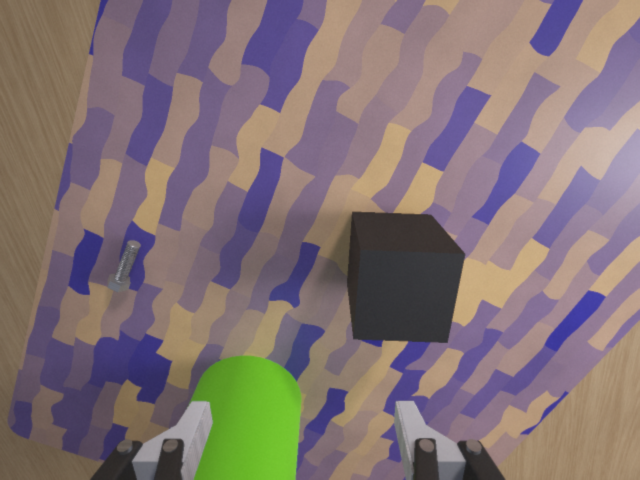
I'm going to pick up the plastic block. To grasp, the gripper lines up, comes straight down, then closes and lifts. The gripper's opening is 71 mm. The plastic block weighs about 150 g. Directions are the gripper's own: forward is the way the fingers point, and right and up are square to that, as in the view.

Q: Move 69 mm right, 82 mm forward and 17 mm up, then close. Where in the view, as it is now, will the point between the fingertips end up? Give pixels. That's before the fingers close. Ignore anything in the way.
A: (430, 274)

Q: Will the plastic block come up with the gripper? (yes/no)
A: no
